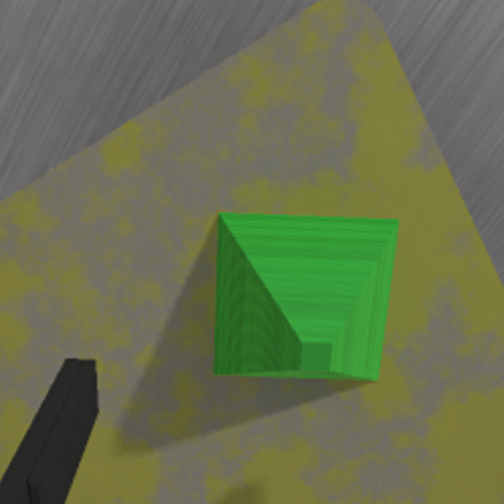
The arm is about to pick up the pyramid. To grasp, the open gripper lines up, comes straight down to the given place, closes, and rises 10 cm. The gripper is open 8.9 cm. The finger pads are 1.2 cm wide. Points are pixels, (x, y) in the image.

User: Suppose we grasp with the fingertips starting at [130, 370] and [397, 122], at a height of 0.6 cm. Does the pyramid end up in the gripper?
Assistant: No.
